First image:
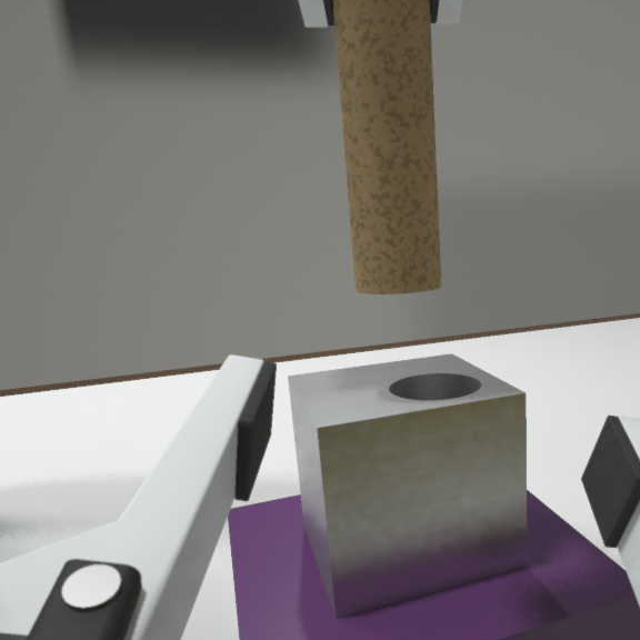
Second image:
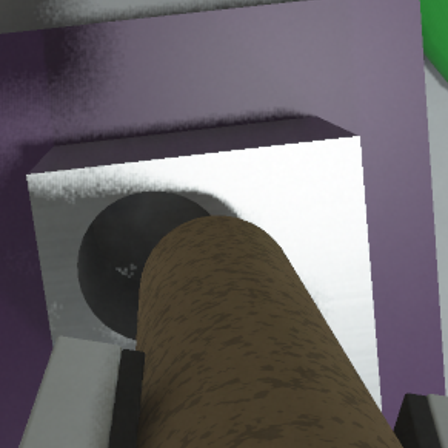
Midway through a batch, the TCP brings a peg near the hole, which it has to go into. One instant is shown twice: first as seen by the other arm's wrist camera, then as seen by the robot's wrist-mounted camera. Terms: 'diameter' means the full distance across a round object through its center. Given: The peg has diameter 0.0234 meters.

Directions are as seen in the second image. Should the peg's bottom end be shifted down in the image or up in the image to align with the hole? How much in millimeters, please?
down, 1.9 mm
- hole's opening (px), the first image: [435, 385]
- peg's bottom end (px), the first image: [398, 288]
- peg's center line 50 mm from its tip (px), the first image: [386, 89]
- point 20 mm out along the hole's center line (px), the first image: [431, 318]
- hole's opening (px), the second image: [155, 268]
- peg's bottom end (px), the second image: [217, 293]
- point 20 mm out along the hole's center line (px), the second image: [154, 292]
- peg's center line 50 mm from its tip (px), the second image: [242, 393]
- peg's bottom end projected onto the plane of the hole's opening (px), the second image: [209, 256]
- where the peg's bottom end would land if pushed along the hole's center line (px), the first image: [404, 391]
